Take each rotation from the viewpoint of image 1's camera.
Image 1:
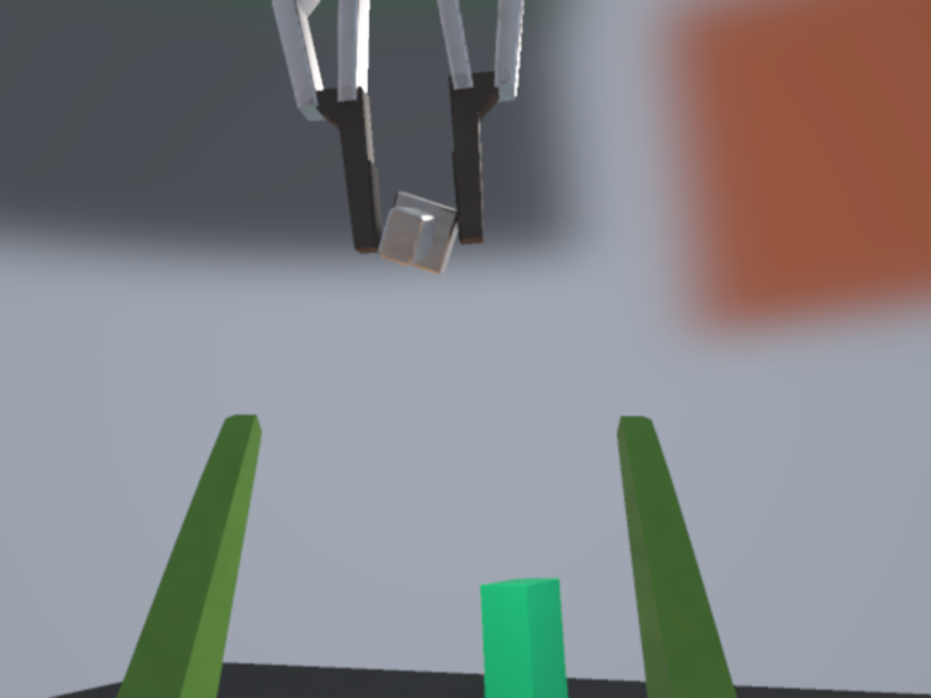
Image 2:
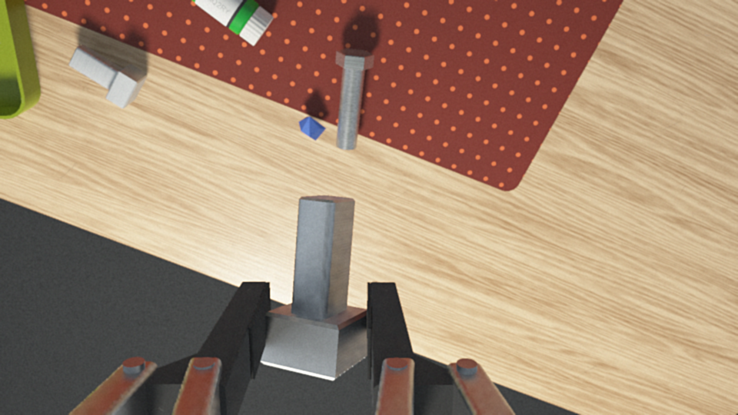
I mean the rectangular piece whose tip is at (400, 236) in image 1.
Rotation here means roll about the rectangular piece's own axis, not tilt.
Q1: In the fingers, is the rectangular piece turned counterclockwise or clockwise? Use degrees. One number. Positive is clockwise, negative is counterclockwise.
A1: 23
